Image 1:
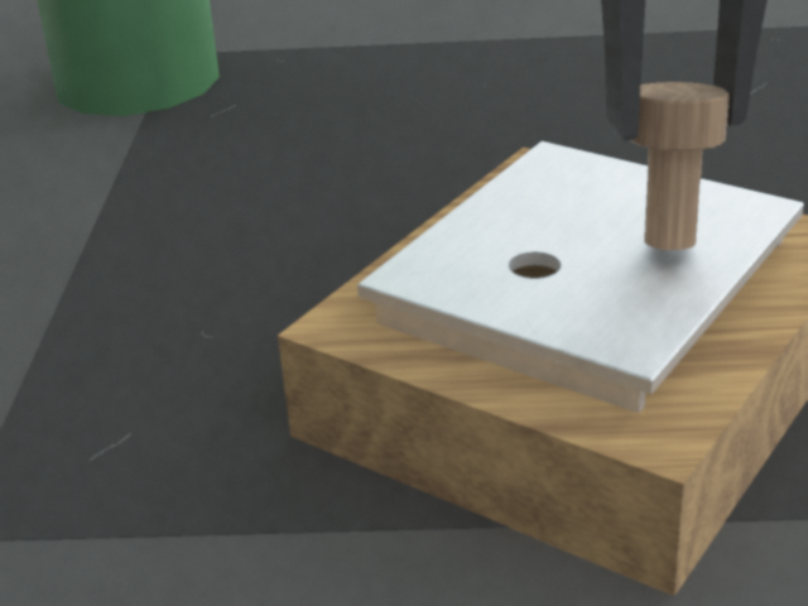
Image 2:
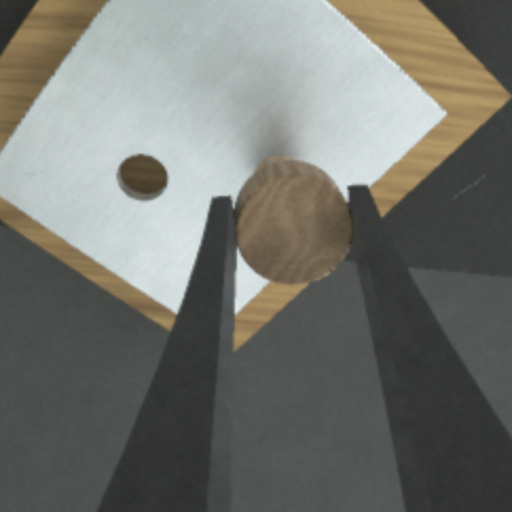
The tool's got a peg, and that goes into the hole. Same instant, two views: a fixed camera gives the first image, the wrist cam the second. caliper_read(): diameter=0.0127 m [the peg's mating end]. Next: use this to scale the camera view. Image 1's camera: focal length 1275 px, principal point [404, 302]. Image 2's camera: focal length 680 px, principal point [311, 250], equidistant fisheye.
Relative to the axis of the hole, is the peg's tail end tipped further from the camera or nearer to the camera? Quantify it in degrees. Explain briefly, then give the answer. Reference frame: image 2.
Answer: Tip at [278, 180]
30 mm back along its center line: [291, 219]
If it were straight, that would be at [282, 246]
The difference has a component of 26.3 px nearer to the camera
At about 4.25 px/mm, that's 26.3 / 4.25 = 6.2 mm
Its tail end leans asin(6.2 / 30) = 12° that way, so its tip points further from the camera
Answer: 12° nearer
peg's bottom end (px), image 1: [670, 242]
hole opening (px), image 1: [534, 264]
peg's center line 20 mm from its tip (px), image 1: [674, 162]
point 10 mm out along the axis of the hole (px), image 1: [534, 229]
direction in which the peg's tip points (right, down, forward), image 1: [0.02, 0.93, 0.36]
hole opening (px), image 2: [142, 178]
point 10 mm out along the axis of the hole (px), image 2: [136, 197]
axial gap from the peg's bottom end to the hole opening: 2.4 mm
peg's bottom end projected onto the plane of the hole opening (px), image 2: [278, 175]
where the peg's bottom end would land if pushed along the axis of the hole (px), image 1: [669, 250]
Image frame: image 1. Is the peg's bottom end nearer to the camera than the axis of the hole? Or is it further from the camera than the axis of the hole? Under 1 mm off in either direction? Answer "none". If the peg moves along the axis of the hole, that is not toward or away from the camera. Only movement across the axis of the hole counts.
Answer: further
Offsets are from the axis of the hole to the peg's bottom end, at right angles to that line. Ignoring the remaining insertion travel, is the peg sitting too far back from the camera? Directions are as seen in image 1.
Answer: Yes.
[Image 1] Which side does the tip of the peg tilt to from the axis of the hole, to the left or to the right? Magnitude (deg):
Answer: 0°
